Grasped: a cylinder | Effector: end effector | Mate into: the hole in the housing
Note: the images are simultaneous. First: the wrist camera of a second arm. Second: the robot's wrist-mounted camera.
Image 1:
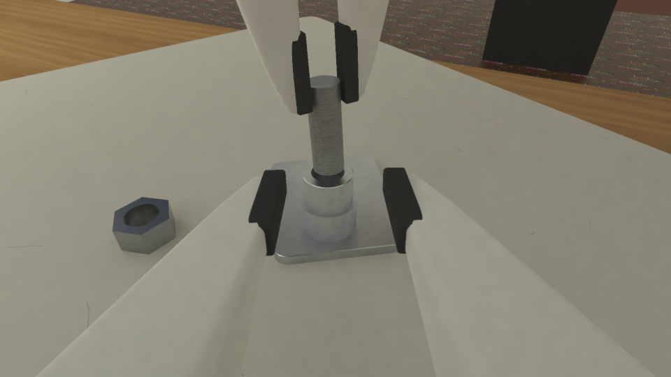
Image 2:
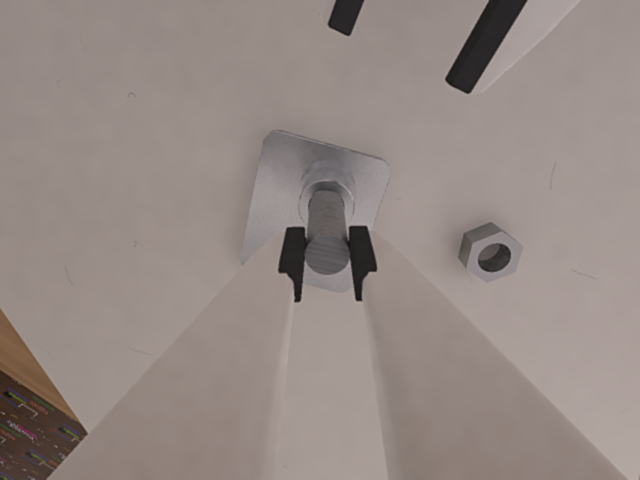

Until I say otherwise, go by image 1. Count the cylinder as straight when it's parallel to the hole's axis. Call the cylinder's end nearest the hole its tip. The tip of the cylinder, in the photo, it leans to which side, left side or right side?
right

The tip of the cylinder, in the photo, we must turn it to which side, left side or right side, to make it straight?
left

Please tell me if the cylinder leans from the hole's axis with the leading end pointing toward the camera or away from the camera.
Toward

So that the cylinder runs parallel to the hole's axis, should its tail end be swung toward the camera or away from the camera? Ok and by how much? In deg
Toward, 3°

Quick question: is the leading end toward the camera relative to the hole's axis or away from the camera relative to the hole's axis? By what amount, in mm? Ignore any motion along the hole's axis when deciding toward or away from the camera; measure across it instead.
Toward, 1.6 mm

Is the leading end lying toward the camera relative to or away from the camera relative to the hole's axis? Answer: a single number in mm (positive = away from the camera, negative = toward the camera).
-1.6
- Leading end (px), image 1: (328, 166)
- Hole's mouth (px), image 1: (327, 171)
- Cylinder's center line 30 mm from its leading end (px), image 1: (324, 104)
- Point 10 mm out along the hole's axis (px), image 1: (327, 153)
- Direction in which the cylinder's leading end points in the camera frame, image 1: [0.06, 0.82, 0.57]
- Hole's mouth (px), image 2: (326, 207)
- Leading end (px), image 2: (326, 206)
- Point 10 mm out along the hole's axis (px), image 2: (325, 215)
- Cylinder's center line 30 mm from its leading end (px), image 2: (327, 241)
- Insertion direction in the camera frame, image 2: [0.03, -0.40, 0.92]
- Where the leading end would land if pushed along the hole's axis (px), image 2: (326, 203)
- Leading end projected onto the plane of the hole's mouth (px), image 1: (328, 173)

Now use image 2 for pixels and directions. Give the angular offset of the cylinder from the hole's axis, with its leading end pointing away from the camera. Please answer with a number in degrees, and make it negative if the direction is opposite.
-4

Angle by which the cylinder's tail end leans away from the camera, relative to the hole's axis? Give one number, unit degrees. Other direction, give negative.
4
